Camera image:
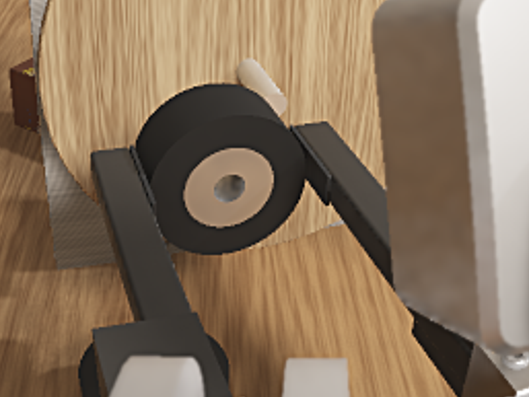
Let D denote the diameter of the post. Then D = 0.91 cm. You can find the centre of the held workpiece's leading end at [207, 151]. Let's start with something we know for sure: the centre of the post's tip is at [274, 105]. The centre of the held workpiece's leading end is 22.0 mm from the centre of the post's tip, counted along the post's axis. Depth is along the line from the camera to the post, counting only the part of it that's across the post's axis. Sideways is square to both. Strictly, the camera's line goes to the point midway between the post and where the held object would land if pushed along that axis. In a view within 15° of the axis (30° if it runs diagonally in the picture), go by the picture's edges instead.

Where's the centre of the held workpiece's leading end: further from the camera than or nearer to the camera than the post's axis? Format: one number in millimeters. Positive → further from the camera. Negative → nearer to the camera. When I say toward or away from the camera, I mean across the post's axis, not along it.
-13.2
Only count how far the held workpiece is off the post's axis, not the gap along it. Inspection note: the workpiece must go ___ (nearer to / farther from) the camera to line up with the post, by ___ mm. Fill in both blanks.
Farther from, 13.2 mm
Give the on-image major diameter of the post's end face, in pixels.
27 px
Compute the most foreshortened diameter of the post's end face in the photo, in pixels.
23 px
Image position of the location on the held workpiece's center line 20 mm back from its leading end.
[228, 187]
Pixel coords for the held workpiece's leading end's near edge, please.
[170, 96]
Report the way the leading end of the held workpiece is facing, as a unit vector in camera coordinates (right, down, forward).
[-0.37, -0.40, 0.84]
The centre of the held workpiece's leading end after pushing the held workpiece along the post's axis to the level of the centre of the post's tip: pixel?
[189, 118]
